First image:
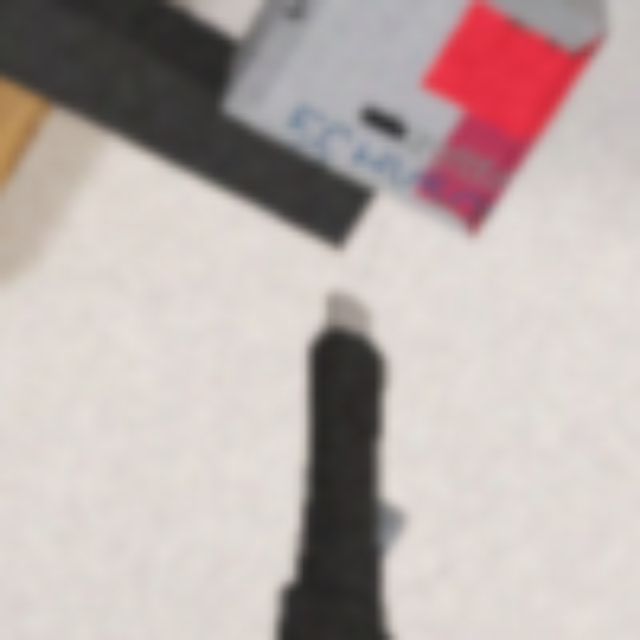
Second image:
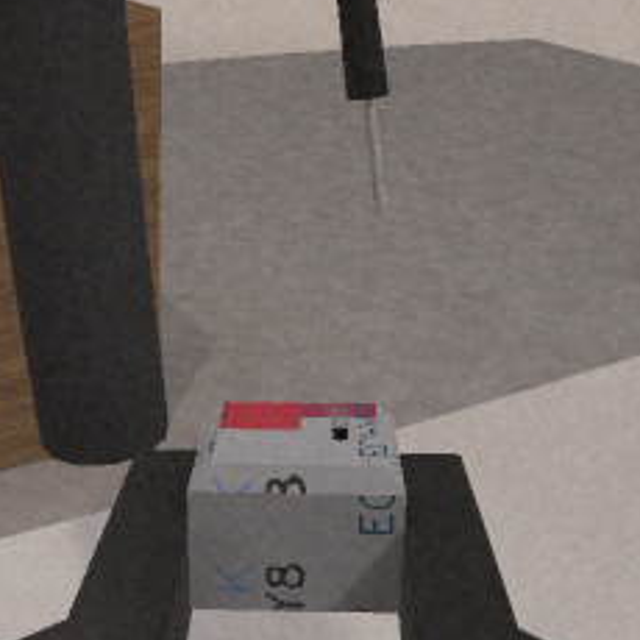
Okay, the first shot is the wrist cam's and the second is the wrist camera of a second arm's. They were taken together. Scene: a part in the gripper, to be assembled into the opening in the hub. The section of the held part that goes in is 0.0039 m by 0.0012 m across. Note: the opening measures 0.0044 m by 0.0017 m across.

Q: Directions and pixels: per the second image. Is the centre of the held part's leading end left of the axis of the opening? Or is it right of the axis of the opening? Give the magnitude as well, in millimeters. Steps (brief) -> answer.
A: Tip at (380, 213), opening at (339, 433)
Gap along the axis ≈ 24.6 mm
Pushed straight in, it lands at (373, 433)
Its miss has a component of 34.1 px right
Scale that way ≈ 9.08 px/mm
Offset = 34.1 / 9.08 = 3.8 mm
Final answer: right, 3.8 mm
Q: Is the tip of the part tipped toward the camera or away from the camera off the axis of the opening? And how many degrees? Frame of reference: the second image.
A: away, 3 degrees
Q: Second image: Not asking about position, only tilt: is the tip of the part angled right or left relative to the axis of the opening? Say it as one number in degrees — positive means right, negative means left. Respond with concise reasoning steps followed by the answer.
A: Tip at (380, 213)
20 mm back along its center line: (359, 23)
If it were straight, that would be at (385, 22)
The difference has a component of 26.0 px left
At about 9.79 px/mm, that's 26.0 / 9.79 = 2.7 mm
Its back end leans asin(2.7 / 20) = 8° that way, so its tip points right
Final answer: 8
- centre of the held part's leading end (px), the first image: (350, 299)
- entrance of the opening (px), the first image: (384, 123)
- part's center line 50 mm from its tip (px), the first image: (338, 595)
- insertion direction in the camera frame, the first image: [0.03, -0.46, 0.89]
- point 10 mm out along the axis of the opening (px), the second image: (341, 346)
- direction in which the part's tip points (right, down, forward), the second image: [0.12, 0.95, 0.29]
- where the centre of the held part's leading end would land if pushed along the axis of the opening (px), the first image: (362, 159)
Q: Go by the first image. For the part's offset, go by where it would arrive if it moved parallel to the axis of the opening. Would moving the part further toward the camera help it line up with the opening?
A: Yes
